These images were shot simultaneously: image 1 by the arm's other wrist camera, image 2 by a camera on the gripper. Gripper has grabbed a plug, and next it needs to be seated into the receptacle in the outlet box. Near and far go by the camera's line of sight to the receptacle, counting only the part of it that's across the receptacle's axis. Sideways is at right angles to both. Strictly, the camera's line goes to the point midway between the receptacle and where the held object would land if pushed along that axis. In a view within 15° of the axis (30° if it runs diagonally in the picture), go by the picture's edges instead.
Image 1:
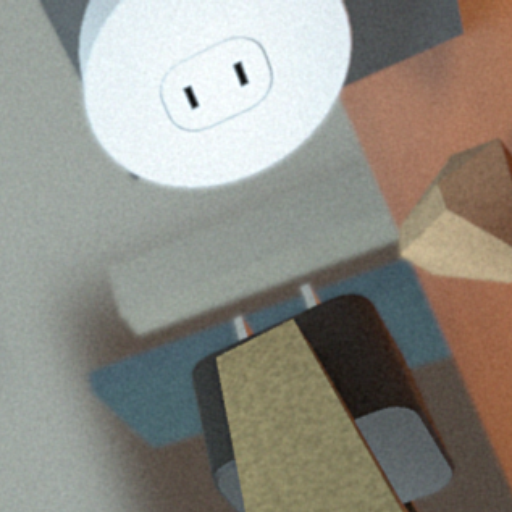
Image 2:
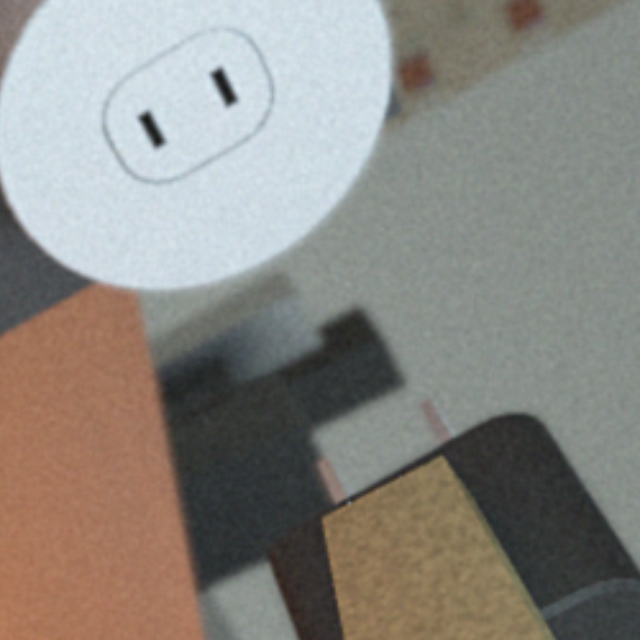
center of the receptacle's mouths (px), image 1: [215, 85]
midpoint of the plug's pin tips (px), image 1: [276, 310]
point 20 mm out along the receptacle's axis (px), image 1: [229, 128]
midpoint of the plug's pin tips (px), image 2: [383, 444]
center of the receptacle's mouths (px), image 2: [187, 108]
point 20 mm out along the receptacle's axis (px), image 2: [218, 166]
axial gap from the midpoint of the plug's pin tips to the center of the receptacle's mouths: 86 mm
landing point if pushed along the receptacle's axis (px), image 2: [207, 117]
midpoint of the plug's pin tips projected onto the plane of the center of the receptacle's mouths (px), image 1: [203, 79]

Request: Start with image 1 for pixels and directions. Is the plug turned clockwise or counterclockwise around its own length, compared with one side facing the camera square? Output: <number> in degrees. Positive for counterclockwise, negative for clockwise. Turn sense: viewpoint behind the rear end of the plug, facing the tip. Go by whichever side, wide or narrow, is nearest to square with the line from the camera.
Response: 11

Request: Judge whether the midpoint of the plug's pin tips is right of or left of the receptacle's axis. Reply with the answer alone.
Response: left

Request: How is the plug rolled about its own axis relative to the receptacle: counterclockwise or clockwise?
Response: counterclockwise

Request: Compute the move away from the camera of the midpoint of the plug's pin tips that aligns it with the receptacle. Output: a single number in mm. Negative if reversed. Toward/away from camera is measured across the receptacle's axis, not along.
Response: 3

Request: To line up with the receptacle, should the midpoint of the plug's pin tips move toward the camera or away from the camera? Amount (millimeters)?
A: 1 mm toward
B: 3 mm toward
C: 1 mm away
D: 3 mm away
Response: D
